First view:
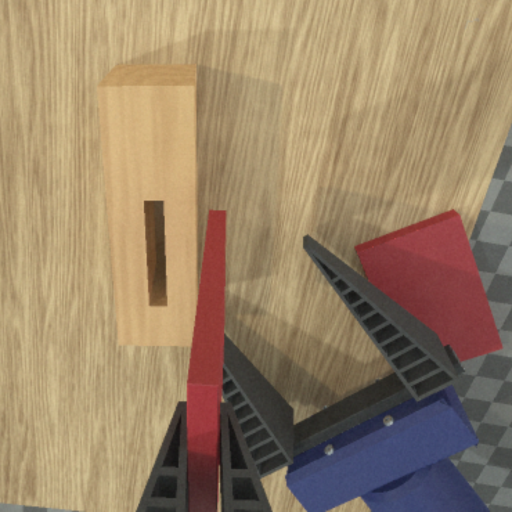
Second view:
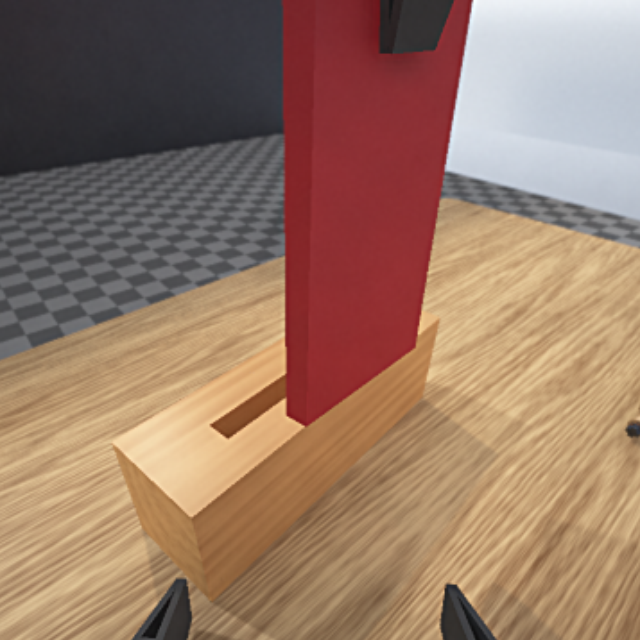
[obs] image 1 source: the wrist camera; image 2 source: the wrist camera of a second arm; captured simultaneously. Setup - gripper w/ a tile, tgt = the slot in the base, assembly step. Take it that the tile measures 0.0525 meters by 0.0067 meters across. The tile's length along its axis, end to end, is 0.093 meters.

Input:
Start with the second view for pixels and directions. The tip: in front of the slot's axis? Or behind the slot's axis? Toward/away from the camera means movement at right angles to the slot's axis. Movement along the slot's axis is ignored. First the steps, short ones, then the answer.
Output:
The second view: tip at (358, 378), slot at (281, 388)
The first view: tip at (217, 269), slot at (156, 255)
Let g be the gap along the axis, d the offset away from the second view's camera, and s the offset to the right in the second view
s ≈ 23.1 mm
In the second view it looks 2.1 mm out along the axis: 0.76 g + 0.64 d - 0.07 s = 2.1
In the first view it looks 1.6 mm out along the axis: 0.55 g - 0.55 d - 0.63 s = 1.6
Solving: g = 16.1 mm, d = -13.3 mm
So: In front

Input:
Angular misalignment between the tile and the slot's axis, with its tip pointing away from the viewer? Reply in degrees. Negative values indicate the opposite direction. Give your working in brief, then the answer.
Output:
Tip at (358, 378)
50 mm back along its center line: (375, 194)
If it were straight, that would be at (377, 199)
The difference has a component of 6.9 px away from the viewer
At about 1.46 px/mm, that's 6.9 / 1.46 = 4.7 mm
Its rear end leans asin(4.7 / 50) = 5° that way, so its tip points toward the viewer
So: -5
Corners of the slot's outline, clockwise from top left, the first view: (143, 200), (163, 200), (167, 306), (149, 306)
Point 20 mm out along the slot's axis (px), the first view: (151, 283)
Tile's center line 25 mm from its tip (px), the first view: (214, 305)
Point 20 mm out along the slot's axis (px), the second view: (280, 338)
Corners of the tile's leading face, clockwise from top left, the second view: (286, 416), (396, 341), (415, 348), (306, 427)
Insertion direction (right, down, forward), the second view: [0.00, 0.80, 0.60]
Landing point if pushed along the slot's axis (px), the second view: (353, 419)
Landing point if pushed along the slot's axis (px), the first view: (216, 248)
